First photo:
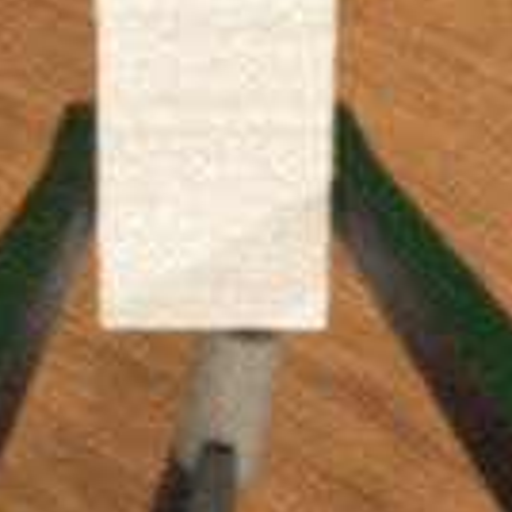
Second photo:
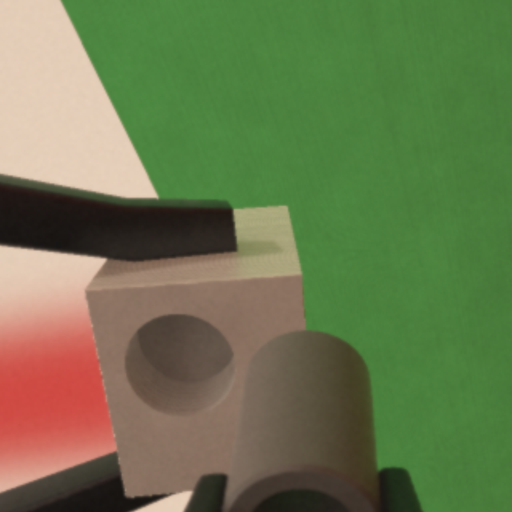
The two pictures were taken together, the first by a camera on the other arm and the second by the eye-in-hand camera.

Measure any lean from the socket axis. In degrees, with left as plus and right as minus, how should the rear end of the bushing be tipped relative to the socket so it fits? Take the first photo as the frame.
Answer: -9°
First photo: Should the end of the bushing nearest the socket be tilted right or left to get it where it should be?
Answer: left
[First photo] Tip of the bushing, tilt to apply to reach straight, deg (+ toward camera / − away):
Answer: 6°
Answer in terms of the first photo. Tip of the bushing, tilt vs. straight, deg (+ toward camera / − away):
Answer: -6°
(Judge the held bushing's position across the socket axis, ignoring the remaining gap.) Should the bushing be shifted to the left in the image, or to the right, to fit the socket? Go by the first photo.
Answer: It should be shifted to the left.
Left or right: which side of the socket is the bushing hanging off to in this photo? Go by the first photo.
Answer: right
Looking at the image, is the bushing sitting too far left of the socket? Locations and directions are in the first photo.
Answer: No
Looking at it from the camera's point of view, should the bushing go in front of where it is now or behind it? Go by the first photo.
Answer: front
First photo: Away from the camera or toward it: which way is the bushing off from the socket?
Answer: away
